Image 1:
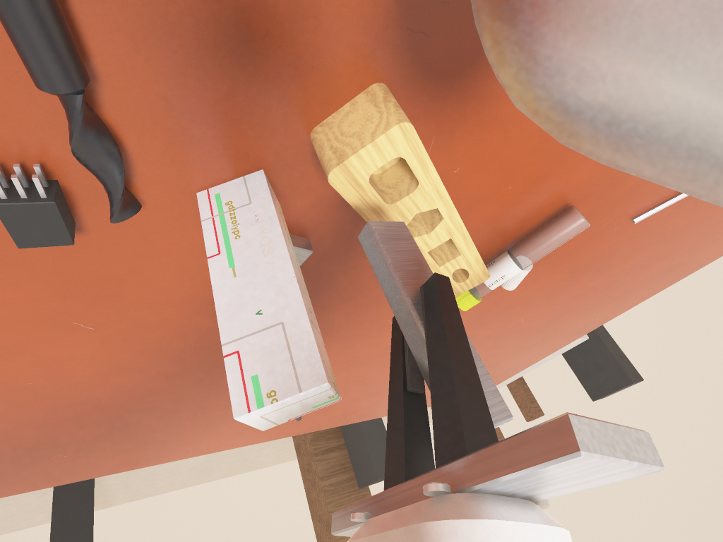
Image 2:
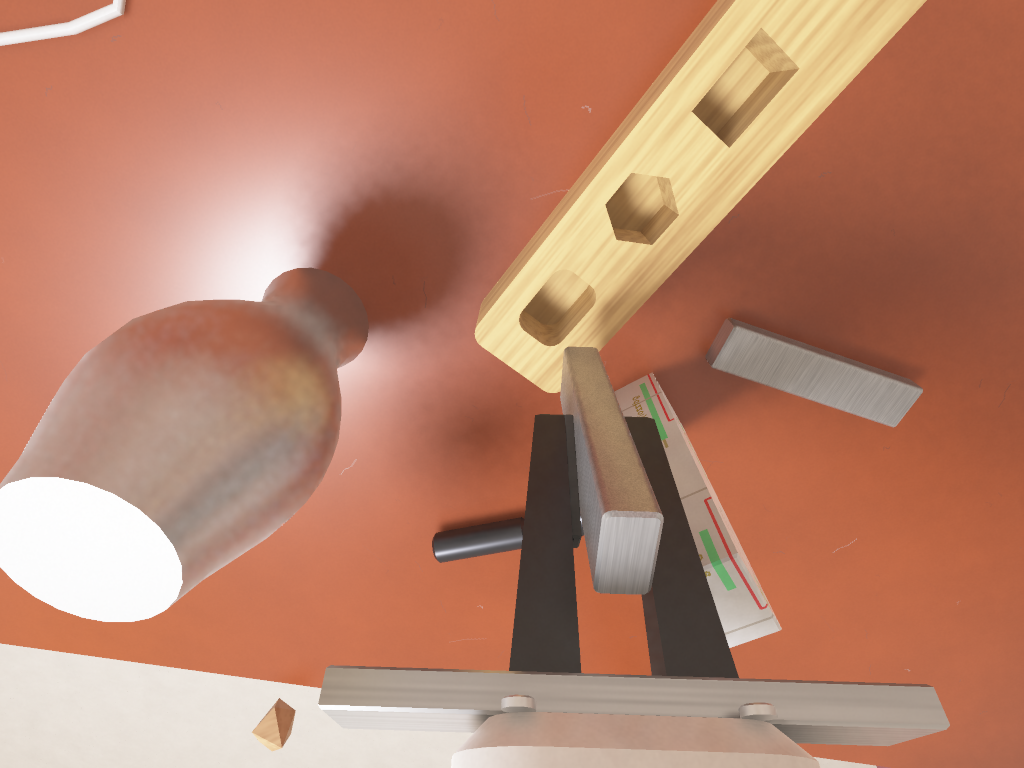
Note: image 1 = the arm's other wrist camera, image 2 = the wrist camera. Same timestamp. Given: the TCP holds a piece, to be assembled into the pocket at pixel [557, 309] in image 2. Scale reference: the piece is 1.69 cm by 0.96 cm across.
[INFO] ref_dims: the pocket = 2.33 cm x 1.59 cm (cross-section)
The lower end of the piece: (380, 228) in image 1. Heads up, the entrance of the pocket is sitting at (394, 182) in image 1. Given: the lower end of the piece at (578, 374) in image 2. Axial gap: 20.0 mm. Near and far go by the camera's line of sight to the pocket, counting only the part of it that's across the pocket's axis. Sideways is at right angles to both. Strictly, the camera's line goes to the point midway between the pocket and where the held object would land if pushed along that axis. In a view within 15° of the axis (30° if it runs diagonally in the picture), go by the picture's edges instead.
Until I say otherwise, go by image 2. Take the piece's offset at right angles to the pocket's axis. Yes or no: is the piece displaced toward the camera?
No

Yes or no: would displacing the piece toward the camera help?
Yes

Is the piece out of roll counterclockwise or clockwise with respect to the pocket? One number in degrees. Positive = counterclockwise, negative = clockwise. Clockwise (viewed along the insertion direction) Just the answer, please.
36

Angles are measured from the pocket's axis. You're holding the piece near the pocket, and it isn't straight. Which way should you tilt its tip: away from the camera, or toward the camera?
toward

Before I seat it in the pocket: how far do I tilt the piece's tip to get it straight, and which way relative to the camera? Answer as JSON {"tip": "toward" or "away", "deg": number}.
{"tip": "toward", "deg": 2}

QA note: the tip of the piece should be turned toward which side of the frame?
Right

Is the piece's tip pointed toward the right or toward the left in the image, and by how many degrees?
Toward the left, 2°

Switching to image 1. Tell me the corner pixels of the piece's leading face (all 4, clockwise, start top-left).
(368, 220), (403, 221), (392, 236), (358, 236)

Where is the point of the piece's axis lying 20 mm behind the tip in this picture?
(403, 273)

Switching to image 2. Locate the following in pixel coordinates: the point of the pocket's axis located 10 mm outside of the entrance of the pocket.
(558, 320)

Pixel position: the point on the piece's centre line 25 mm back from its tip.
(589, 415)

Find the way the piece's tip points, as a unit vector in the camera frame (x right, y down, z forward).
[0.02, -0.42, 0.91]

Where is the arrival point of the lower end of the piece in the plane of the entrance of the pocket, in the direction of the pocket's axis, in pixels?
(573, 346)

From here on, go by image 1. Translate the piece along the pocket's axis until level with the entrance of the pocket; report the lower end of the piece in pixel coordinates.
(362, 190)
